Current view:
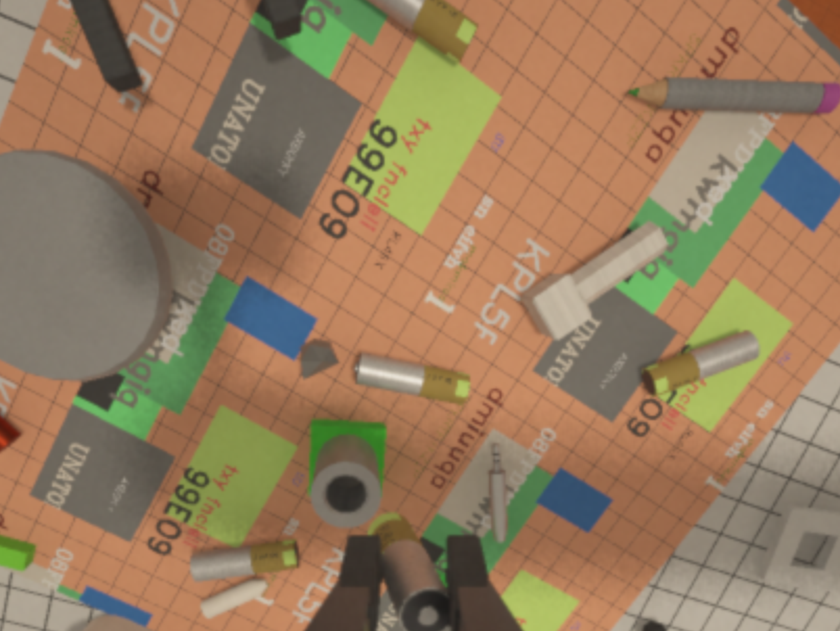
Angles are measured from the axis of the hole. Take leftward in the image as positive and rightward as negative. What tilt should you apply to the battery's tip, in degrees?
-7.4°
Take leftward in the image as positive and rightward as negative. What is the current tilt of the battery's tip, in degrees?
7.4°
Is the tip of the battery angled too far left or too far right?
Too far left
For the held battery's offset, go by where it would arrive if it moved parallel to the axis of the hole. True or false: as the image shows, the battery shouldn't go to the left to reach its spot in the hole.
False
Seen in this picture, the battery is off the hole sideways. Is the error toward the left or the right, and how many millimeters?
Toward the right, 14.6 mm
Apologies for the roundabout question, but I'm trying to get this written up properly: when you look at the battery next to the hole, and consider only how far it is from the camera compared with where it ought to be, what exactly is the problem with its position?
It's too close to the camera
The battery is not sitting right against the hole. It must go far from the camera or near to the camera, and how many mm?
Far from the camera, by 6.1 mm.
